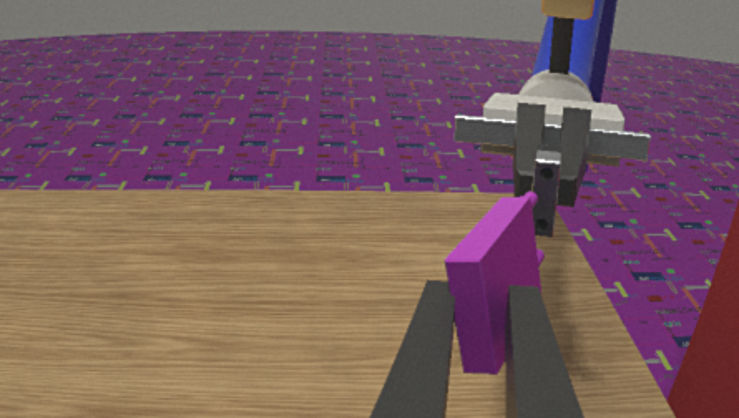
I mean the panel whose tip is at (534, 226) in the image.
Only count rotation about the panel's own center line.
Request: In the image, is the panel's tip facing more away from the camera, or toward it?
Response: Away
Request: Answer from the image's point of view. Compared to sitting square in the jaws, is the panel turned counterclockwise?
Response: Yes
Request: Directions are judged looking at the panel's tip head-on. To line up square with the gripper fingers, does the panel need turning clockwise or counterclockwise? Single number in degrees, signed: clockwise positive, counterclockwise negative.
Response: -12
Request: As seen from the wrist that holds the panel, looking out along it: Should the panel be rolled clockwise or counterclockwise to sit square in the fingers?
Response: Clockwise
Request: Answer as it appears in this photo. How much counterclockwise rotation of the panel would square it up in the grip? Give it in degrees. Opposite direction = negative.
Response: -12
